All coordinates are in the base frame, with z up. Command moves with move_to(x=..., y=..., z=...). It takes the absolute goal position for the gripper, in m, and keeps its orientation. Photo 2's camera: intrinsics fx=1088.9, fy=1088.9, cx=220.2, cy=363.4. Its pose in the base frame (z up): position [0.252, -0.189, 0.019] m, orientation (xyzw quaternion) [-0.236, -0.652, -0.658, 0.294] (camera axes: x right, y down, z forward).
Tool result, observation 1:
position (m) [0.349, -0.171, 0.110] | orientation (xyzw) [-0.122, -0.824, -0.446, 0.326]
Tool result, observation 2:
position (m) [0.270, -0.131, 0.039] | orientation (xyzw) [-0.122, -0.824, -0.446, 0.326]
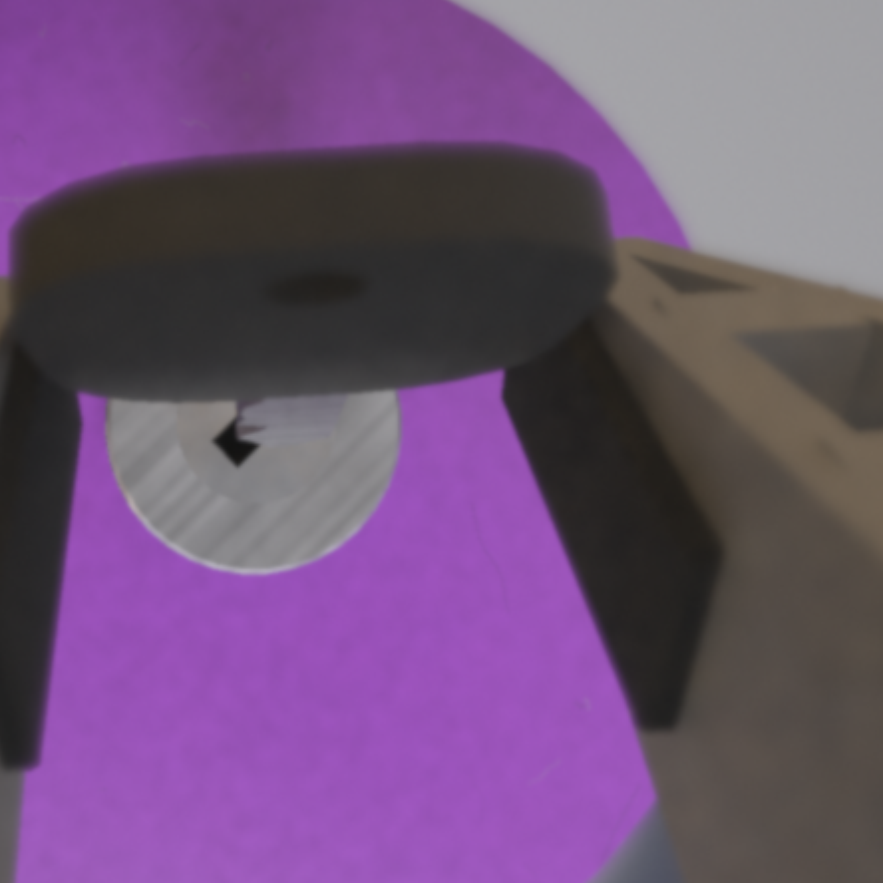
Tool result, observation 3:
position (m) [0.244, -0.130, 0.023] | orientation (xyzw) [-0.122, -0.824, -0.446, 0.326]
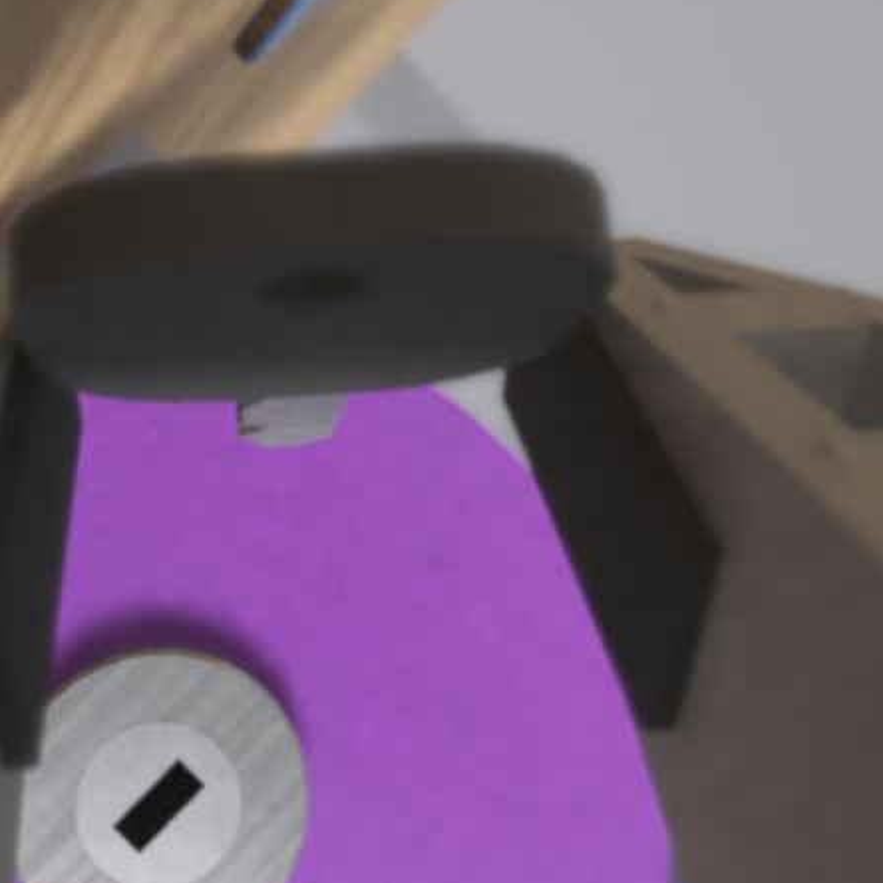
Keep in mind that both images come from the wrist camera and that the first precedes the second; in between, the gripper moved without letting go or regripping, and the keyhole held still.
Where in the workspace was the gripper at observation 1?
[0.349, -0.171, 0.110]
